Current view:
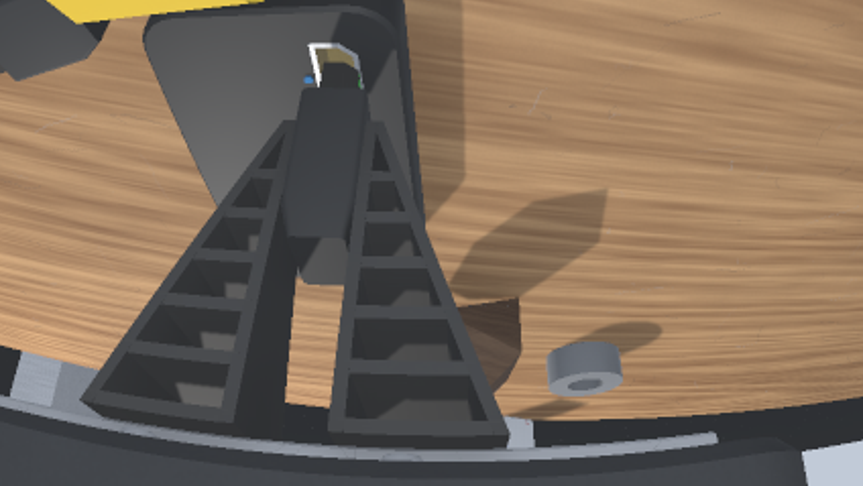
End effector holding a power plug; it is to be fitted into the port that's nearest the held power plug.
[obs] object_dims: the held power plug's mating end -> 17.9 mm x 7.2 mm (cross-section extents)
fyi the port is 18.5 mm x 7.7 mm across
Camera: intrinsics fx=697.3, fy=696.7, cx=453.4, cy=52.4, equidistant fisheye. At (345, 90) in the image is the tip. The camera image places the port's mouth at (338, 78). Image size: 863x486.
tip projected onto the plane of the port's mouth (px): (346, 84)
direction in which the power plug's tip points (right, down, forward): [0.00, -0.70, 0.72]
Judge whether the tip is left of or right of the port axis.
right
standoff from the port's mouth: 1.9 mm
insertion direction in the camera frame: [-0.01, -0.69, 0.72]
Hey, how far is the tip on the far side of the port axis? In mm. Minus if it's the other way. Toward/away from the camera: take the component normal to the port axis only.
+1.3
